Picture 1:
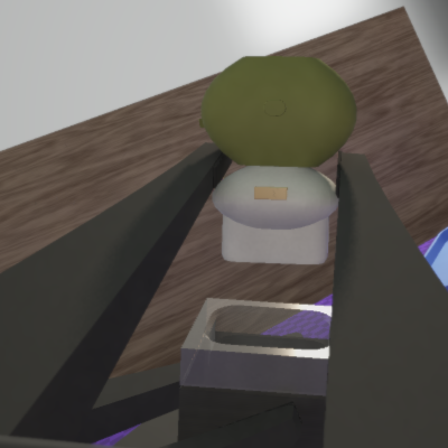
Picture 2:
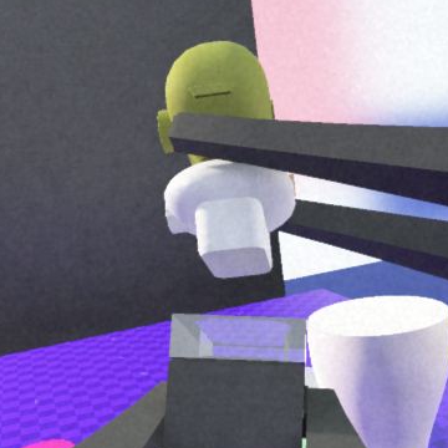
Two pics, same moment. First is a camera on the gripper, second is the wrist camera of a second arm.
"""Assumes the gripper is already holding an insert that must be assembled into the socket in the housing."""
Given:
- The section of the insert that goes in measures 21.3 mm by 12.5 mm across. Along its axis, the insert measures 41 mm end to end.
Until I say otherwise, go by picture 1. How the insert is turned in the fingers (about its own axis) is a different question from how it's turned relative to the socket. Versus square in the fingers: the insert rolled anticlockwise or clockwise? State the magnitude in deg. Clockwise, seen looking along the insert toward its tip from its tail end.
0°

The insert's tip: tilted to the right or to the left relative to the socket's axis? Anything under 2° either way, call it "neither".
neither

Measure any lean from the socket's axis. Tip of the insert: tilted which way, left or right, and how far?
2° to the right

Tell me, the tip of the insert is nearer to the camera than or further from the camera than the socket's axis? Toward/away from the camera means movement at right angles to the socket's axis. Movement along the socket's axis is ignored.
further

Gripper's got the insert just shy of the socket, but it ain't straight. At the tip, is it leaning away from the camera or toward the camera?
Toward

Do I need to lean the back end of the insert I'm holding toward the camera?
Yes.

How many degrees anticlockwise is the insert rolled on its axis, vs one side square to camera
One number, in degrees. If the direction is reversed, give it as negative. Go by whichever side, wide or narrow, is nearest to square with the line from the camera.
-6
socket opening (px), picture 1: (271, 326)
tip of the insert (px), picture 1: (276, 257)
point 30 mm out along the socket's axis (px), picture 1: (279, 182)
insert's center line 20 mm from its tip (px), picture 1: (278, 160)
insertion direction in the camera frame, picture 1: [-0.06, 0.99, 0.12]
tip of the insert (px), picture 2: (238, 263)
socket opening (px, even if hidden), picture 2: (247, 333)
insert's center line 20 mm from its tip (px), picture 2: (228, 165)
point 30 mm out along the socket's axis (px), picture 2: (255, 184)
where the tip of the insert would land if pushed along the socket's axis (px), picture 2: (234, 333)
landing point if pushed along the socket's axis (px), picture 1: (272, 320)

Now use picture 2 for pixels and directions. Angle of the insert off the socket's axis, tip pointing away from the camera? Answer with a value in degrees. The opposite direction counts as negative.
1
